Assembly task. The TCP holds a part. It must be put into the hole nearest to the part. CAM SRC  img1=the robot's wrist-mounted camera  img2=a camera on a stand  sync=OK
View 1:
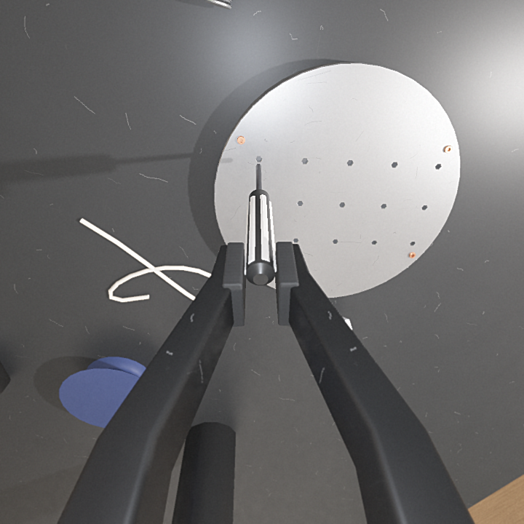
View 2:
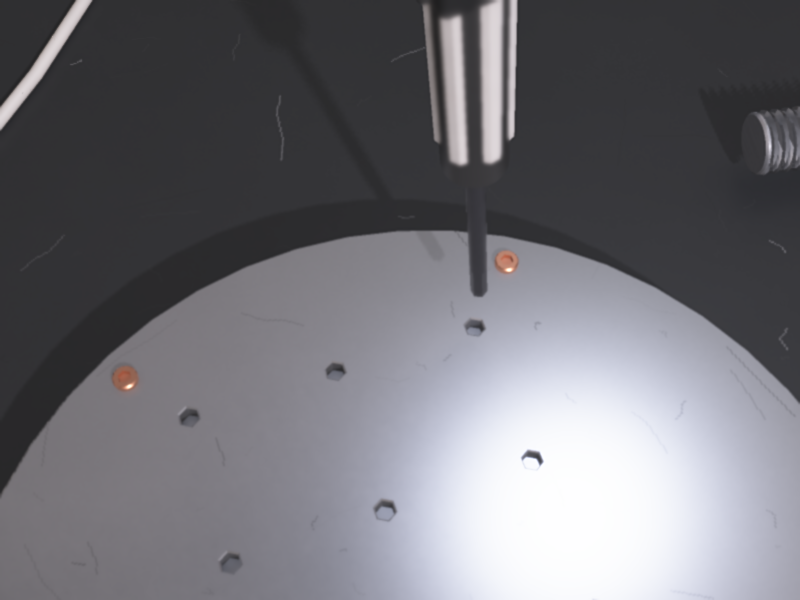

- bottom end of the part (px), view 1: (258, 165)
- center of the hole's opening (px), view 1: (258, 159)
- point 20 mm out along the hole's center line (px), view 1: (259, 167)
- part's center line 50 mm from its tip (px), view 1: (259, 201)
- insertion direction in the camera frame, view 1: [-0.04, -0.53, 0.85]
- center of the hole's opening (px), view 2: (474, 326)
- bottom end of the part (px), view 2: (478, 290)
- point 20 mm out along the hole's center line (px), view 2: (481, 281)
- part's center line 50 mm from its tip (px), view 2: (474, 149)
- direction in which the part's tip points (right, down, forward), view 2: [0.08, 0.46, 0.89]
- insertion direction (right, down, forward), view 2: [-0.01, 0.48, 0.88]
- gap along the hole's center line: 15 mm
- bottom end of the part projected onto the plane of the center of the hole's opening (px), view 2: (473, 324)
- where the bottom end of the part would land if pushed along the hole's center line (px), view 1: (258, 159)

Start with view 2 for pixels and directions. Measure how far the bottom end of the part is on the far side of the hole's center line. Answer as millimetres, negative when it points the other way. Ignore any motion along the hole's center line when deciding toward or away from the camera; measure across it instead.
0

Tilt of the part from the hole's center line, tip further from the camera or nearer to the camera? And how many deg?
further, 2 degrees

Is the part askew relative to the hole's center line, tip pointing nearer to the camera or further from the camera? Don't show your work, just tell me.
further

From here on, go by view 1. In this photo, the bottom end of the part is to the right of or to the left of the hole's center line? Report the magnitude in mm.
left, 1 mm
